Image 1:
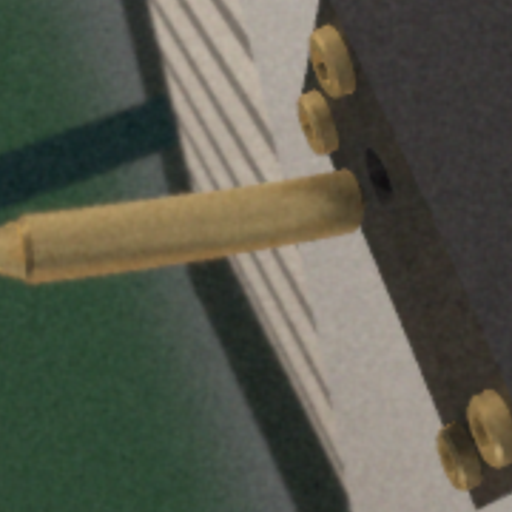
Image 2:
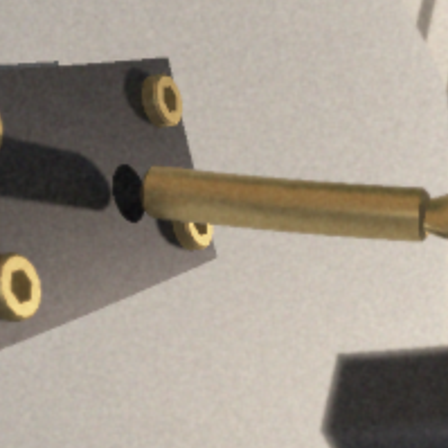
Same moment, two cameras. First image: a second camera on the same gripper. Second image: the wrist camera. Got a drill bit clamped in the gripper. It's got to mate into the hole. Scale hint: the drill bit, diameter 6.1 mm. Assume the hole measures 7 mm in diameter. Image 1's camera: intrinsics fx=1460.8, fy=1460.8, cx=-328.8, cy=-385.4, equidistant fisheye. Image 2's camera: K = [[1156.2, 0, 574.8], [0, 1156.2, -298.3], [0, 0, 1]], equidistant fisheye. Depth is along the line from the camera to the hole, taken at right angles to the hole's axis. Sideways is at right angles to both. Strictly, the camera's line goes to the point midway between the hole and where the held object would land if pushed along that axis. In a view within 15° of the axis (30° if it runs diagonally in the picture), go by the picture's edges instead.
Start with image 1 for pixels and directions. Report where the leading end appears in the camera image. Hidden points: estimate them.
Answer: [353, 200]
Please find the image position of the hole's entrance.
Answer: [380, 182]
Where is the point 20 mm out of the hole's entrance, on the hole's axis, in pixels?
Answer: [181, 263]
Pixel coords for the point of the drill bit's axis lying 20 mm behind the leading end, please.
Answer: [150, 233]
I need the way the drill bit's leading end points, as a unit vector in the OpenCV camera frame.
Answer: [1.00, -0.04, 0.01]
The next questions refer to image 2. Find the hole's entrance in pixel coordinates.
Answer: [129, 193]
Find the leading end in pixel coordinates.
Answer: [148, 190]
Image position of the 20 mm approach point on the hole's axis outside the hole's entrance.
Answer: [281, 167]
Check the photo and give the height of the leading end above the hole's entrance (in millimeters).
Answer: 3.1
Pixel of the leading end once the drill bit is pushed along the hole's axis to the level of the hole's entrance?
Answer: [126, 194]
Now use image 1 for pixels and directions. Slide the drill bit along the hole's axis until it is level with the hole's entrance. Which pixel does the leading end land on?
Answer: [383, 187]
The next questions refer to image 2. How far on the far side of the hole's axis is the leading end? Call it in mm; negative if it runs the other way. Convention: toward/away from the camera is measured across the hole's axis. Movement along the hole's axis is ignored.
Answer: -0.6
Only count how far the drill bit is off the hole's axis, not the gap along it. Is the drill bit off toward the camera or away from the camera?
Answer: toward the camera
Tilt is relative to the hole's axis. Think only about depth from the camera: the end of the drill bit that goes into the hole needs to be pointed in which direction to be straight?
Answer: Away from the camera
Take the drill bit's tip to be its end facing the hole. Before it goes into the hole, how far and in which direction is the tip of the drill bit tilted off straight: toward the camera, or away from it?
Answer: 10° toward the camera
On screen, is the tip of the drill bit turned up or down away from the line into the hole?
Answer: up
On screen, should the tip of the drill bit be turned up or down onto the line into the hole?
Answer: down
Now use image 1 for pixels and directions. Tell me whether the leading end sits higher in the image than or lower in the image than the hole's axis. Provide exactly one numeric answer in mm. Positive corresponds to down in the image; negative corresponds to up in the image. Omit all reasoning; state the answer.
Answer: 0.6
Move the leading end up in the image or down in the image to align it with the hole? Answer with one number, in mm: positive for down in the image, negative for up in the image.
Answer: -0.6
